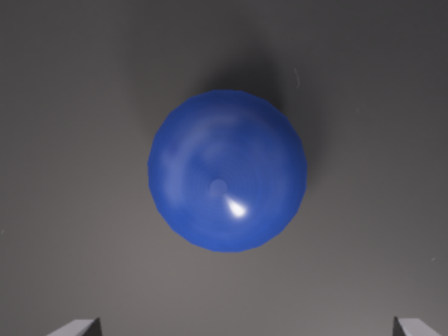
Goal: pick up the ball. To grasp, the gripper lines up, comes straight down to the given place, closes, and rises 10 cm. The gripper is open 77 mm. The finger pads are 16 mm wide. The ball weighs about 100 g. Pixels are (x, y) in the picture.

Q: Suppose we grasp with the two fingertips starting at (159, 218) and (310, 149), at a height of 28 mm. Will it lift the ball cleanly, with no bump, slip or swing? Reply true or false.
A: true
